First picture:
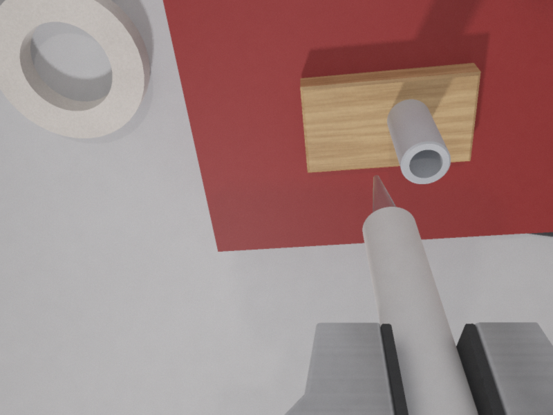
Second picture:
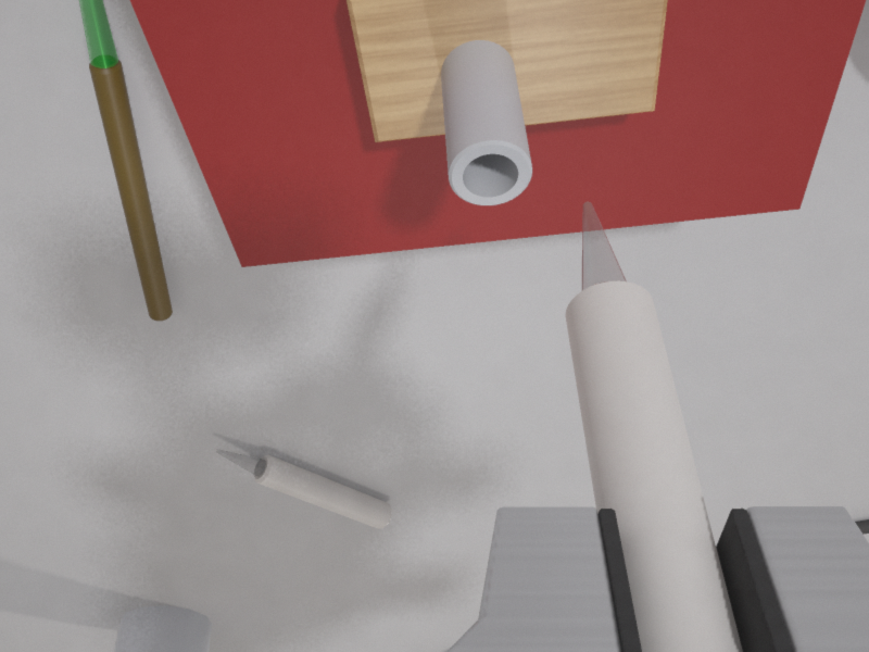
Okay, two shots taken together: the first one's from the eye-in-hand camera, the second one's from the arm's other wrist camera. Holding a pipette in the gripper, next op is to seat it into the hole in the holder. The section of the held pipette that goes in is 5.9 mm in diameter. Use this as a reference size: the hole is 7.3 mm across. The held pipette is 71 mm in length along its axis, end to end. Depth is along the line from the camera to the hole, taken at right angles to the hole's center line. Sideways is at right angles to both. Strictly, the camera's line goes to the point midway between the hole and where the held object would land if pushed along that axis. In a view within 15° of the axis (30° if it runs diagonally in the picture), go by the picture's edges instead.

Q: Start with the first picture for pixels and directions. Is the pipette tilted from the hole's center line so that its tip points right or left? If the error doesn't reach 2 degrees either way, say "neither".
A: neither
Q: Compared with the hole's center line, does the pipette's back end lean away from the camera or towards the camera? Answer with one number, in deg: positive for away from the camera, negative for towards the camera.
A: 1.1
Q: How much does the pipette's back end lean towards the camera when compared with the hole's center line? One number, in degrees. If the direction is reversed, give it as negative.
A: -1.1
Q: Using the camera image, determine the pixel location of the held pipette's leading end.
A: (376, 177)
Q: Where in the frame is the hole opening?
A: (425, 164)
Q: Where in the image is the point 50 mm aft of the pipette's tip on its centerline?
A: (426, 374)
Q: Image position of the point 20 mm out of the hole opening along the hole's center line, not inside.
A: (446, 216)
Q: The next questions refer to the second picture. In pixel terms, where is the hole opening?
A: (490, 176)
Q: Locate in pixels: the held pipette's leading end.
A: (587, 205)
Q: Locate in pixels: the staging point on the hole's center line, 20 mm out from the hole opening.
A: (504, 290)
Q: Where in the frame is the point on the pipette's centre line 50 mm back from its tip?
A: (667, 591)
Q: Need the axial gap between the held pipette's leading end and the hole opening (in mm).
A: 6 mm
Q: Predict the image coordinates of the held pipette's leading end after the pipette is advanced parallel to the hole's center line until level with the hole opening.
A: (580, 173)
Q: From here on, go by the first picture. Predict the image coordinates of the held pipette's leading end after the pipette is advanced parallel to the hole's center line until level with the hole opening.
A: (372, 163)
